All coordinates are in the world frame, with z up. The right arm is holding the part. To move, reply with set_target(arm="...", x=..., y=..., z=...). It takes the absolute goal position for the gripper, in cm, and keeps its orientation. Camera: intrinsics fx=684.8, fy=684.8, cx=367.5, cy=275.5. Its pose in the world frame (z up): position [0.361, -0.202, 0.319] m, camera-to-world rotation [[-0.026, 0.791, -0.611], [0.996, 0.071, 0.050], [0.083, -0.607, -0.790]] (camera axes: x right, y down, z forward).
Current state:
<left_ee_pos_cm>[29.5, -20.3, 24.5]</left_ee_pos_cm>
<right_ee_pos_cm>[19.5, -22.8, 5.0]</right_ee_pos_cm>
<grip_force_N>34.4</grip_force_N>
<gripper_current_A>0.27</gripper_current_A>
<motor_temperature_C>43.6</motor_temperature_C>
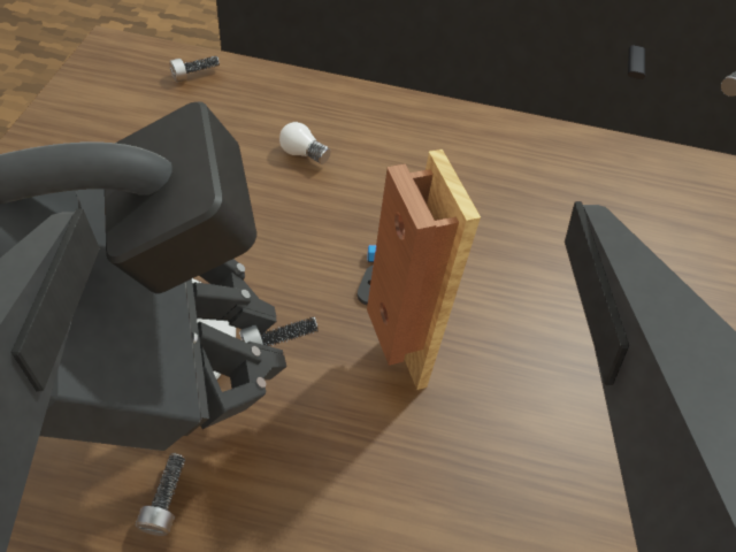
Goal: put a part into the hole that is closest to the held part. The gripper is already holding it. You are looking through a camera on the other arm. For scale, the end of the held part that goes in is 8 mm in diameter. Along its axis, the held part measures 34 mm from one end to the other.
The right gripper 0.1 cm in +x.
set_target(arm="right", x=19.6, y=-22.8, z=5.0)
